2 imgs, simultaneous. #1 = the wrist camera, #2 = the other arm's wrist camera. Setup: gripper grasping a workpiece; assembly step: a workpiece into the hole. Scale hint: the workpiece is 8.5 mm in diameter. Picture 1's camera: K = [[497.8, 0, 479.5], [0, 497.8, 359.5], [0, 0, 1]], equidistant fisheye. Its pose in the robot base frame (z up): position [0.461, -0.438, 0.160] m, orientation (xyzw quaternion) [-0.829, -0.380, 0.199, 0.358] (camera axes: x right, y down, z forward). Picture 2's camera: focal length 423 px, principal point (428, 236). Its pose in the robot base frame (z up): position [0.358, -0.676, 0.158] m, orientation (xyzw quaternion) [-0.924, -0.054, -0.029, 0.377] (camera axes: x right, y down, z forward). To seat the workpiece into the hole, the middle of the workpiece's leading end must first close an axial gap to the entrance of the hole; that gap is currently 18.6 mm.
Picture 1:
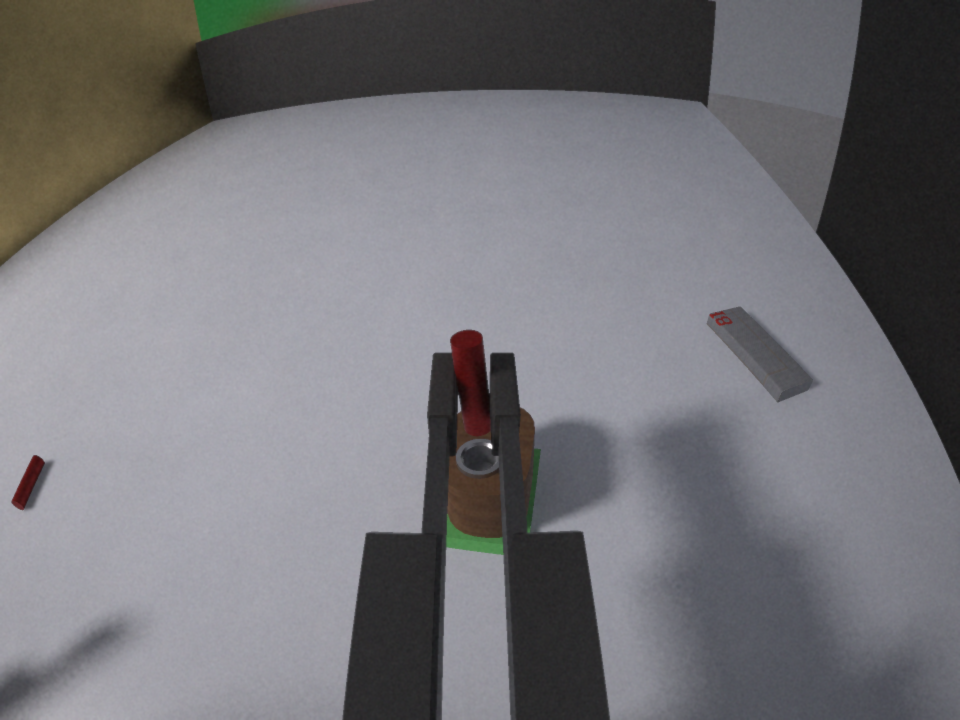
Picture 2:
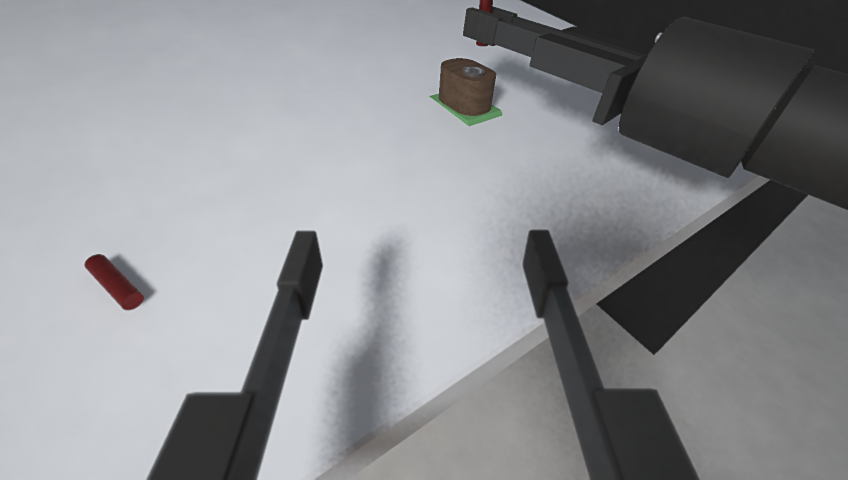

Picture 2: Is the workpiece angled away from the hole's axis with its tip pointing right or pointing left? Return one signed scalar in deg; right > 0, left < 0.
2

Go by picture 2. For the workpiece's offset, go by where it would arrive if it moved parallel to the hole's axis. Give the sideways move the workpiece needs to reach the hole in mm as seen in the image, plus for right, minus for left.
-3.8 mm

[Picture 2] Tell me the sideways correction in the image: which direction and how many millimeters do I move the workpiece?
Left, 3.8 mm

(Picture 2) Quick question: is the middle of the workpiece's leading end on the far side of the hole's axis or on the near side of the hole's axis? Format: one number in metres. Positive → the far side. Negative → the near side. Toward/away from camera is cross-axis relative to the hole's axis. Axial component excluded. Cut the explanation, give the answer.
-0.0022

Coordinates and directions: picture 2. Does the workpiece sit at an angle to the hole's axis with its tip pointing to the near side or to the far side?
far side

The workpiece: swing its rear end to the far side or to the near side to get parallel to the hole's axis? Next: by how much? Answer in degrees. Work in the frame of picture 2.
far side, 2°
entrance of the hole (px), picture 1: (479, 456)
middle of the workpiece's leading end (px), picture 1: (478, 425)
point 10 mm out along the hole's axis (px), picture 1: (478, 435)
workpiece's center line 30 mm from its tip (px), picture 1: (466, 342)
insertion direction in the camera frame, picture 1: [0.05, 0.79, 0.61]
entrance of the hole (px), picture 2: (473, 70)
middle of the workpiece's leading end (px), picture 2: (482, 44)
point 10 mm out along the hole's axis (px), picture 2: (475, 55)
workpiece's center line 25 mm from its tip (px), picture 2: (486, 3)
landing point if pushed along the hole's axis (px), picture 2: (478, 71)
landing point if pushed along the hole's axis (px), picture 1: (481, 466)

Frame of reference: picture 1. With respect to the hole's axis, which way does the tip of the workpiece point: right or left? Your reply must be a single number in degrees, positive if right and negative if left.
3

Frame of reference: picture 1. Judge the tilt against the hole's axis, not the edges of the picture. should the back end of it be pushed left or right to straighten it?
right

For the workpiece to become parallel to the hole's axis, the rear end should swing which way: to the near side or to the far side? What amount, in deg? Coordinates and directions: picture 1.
near side, 1°
